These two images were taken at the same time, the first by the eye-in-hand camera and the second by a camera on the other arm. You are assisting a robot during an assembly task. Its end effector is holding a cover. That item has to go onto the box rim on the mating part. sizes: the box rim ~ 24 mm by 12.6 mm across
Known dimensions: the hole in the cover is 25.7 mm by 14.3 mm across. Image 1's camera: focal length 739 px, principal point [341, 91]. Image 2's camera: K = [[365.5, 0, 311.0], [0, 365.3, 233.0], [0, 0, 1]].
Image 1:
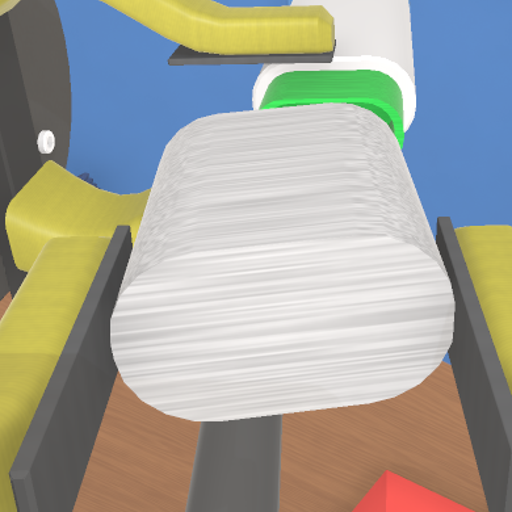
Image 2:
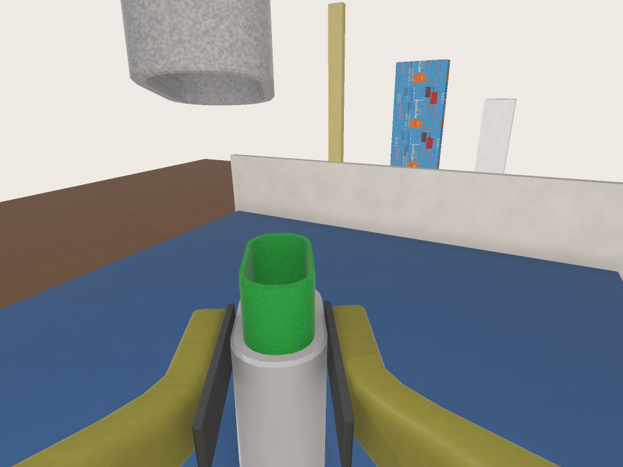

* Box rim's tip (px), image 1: [327, 135]
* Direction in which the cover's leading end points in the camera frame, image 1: [-0.09, -0.36, 0.93]

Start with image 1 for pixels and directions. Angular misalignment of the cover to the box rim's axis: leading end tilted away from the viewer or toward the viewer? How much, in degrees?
3° away

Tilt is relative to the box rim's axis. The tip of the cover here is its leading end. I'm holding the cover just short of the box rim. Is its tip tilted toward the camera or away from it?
Away from the camera.
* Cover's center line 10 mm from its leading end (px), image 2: [207, 16]
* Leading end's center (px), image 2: [213, 92]

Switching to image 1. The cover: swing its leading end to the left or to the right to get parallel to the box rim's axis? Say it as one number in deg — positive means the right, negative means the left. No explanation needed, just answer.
+8

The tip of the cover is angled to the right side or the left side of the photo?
It is angled to the left side.
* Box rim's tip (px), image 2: [278, 256]

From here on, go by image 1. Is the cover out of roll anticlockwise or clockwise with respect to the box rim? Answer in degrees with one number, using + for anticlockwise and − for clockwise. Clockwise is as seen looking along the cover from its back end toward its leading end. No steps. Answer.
+1

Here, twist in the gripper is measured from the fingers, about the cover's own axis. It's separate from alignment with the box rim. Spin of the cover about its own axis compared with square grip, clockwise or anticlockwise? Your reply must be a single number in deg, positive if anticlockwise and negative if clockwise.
+4

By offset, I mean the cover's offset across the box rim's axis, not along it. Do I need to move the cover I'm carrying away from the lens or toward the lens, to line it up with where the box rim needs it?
I need to move it away from the lens.

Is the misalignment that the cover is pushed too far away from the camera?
No
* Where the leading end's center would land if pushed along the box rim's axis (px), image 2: [228, 264]
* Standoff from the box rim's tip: 27.6 mm
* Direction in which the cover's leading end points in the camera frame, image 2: [0.03, 0.98, 0.21]
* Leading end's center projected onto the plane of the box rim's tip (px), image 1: [306, 85]
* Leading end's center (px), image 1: [281, 173]
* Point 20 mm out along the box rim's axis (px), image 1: [315, 201]
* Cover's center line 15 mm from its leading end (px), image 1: [283, 243]
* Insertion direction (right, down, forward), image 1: [0.06, -0.39, 0.92]

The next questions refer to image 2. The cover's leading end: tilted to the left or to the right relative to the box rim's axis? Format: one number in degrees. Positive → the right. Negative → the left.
0

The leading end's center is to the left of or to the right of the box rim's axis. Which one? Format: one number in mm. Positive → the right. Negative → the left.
-8.7

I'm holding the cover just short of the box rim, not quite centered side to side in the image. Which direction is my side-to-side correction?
Rightward.
